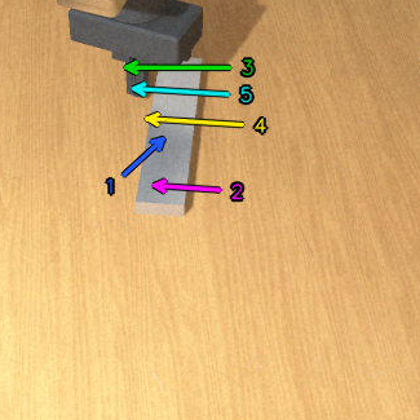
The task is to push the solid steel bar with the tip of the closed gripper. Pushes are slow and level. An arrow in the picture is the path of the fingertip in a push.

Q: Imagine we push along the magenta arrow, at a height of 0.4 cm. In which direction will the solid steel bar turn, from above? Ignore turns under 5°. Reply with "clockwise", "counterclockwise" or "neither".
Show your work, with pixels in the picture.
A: The push goes from (219, 190) to (154, 185).
In the picture, it goes mostly left.
The center of mass is at (171, 130).
The push's line passes below the center of mass.
Pushing left, below the center of mass, turns it clockwise.
Answer: clockwise
